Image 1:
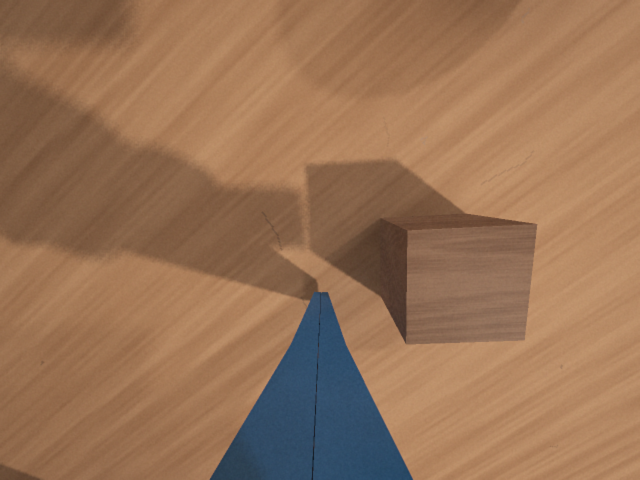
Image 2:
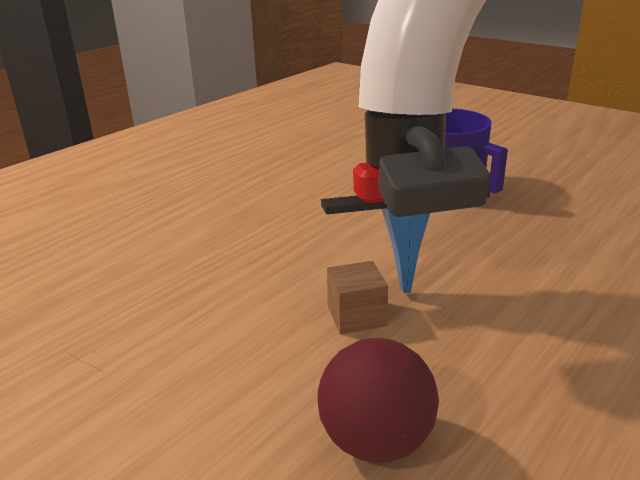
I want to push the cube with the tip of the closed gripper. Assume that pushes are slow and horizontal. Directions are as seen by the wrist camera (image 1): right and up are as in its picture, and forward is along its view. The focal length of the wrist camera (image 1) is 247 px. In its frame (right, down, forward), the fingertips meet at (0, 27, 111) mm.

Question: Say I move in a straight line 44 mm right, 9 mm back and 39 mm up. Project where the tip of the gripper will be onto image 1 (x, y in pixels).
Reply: (426, 210)

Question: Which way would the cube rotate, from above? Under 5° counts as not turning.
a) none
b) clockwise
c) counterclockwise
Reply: b
